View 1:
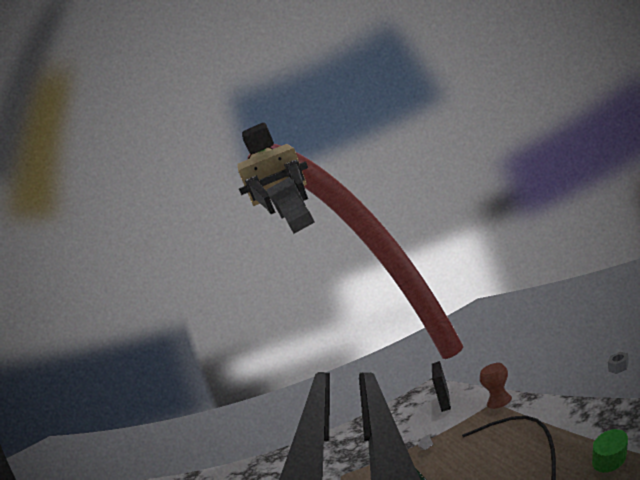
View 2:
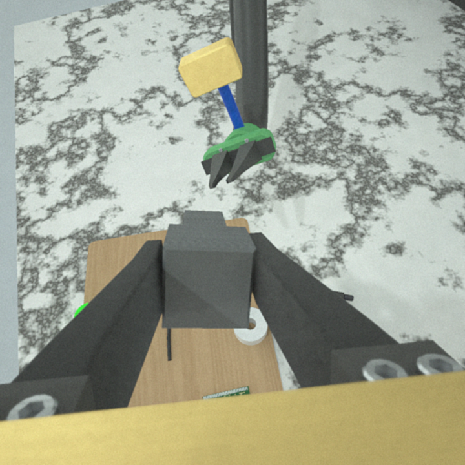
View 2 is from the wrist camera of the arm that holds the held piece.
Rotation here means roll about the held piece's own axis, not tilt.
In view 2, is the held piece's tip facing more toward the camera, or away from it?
Away

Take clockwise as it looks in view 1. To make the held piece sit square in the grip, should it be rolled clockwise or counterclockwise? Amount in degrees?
7° clockwise

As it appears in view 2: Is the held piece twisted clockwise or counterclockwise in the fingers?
Clockwise
